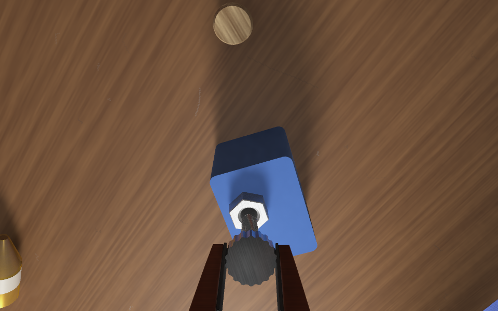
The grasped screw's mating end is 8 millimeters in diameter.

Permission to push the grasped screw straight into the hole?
No. Tilt the grasped screw's back end 19.2 degrees farther from the camera, pivoting on its leading end. Shift the grasped screw 3.3 mm farther from the camera. Then push it straight in.
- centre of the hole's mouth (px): (248, 216)
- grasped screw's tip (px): (249, 221)
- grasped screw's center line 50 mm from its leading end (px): (250, 258)
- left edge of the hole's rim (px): (240, 216)
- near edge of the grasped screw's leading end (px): (249, 214)
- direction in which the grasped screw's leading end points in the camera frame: [-0.02, -0.11, 0.99]

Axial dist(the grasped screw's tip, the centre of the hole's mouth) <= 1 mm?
no
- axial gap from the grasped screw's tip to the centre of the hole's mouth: 9.6 mm
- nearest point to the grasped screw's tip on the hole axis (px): (249, 227)
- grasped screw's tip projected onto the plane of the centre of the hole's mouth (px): (249, 210)
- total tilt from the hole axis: 19.2 degrees
